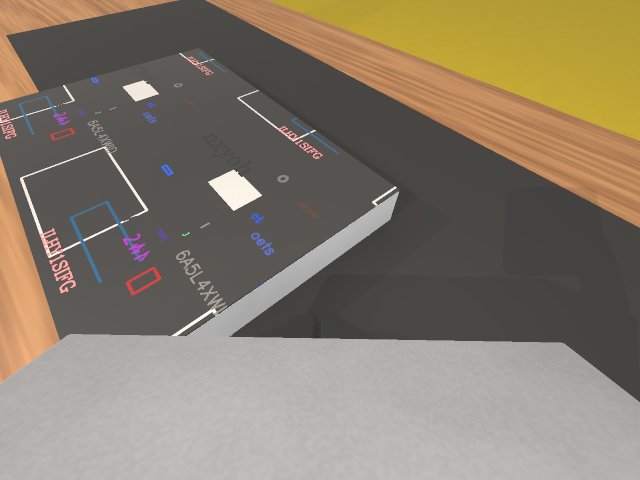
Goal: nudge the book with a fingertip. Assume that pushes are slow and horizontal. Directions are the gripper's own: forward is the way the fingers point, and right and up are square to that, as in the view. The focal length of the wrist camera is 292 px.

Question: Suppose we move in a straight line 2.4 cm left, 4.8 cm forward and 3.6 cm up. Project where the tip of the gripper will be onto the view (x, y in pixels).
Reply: (271, 208)

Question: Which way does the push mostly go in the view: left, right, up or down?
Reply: up

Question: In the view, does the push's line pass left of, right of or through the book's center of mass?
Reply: Right of it

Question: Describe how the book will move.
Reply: It slides, and turns counterclockwise by about 10° (seen from above).
